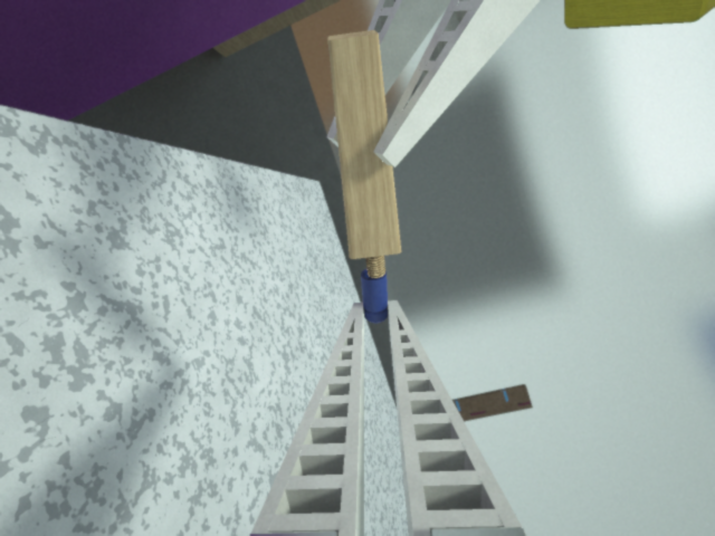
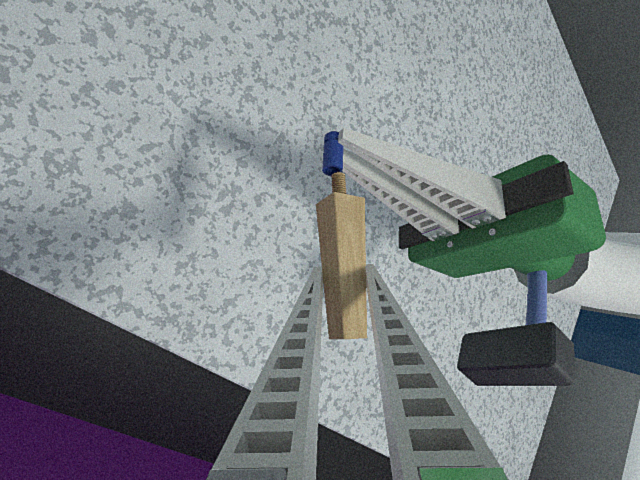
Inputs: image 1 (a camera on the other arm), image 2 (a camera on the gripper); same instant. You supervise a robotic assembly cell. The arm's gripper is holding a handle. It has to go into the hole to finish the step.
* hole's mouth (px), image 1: (373, 273)
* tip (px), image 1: (376, 272)
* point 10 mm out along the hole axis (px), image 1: (372, 253)
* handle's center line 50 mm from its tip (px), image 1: (364, 159)
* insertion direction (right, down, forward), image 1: [0.08, 0.87, 0.48]
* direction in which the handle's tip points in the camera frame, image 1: [0.11, 0.80, 0.59]
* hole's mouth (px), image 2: (332, 171)
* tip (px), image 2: (338, 175)
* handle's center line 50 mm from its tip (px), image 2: (343, 264)
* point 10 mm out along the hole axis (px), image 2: (331, 186)
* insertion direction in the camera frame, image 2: [0.05, -0.93, 0.35]
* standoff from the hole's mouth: 2 mm
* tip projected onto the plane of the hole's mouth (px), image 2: (338, 171)
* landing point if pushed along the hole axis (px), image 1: (376, 277)
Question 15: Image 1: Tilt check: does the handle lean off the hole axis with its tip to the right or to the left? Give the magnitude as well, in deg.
right, 2 degrees
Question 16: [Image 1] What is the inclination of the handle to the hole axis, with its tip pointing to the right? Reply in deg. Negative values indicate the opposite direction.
2
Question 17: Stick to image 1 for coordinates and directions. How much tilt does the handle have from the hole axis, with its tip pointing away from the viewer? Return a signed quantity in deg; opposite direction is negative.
8
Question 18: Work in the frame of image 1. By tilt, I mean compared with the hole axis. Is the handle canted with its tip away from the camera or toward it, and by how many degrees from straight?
Tip away from the camera, 8°
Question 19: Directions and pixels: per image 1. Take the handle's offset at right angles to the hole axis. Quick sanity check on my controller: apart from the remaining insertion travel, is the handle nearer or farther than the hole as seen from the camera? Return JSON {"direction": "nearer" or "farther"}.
{"direction": "nearer"}
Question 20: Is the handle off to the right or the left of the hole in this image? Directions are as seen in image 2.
The right
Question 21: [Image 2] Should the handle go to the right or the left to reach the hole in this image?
The left
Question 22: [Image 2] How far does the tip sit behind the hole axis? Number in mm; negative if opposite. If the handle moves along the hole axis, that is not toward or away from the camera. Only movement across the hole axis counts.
1
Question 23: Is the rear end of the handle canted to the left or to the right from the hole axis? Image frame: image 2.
right
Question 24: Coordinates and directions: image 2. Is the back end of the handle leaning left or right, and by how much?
Right, 5°
